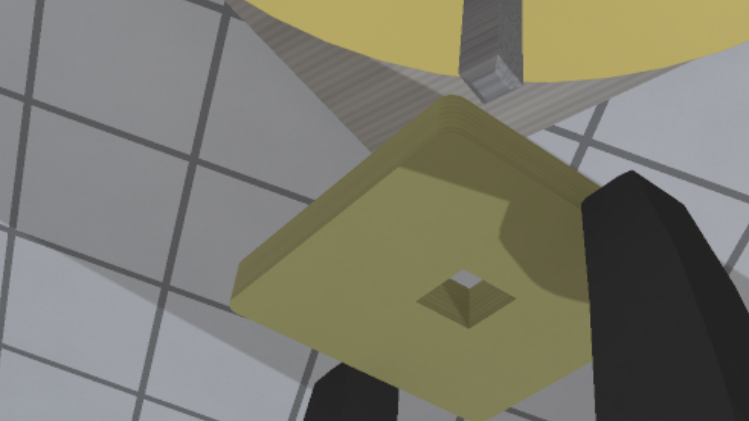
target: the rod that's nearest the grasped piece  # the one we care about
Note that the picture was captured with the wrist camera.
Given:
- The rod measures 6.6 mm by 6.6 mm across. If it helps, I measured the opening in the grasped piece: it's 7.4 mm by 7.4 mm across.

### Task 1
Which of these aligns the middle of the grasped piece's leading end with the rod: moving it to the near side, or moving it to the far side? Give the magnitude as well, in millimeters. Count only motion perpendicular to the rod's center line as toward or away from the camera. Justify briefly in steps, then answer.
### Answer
Leading end at [466, 259], rod at [490, 86]
Gap along the axis ≈ 34.6 mm
Pushed straight on, it lands at [476, 62]
Its miss has a component of 23.2 px to the near side
Scale that way ≈ 5.65 px/mm
Offset = 23.2 / 5.65 = 4.1 mm
So: 4.1 mm to the far side

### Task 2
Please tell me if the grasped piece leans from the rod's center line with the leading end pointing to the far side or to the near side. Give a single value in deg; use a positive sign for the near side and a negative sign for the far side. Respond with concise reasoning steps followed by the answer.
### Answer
Leading end at [466, 259]
10 mm back along its center line: [465, 341]
If it were straight, that would be at [462, 337]
The difference has a component of 3.9 px to the far side
At about 6.21 px/mm, that's 3.9 / 6.21 = 0.6 mm
Its rear end leans asin(0.6 / 10) = 3° that way, so its leading end points to the near side
So: +3

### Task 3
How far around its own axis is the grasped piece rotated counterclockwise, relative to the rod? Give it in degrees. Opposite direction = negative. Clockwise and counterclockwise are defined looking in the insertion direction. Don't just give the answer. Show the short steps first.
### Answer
Across its leading end, its midline runs from [331, 184] to [583, 324]
Matched to the rod, that would run from [363, 164] to [552, 338]
So it's rolled about 14° counterclockwise
So: +14

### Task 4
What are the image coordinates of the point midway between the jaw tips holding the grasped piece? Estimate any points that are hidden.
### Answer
[481, 293]

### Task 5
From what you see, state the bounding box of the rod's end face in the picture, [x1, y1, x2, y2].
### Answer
[471, 71, 509, 100]

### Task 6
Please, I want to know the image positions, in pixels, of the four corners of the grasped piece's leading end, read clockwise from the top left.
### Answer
[231, 266], [450, 86], [704, 252], [478, 386]

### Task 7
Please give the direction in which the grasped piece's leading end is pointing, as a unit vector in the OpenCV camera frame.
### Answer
[0.00, -0.64, 0.77]

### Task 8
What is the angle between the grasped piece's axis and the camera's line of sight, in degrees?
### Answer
53

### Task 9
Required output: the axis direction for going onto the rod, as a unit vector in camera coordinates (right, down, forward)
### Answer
[0.03, -0.59, 0.81]
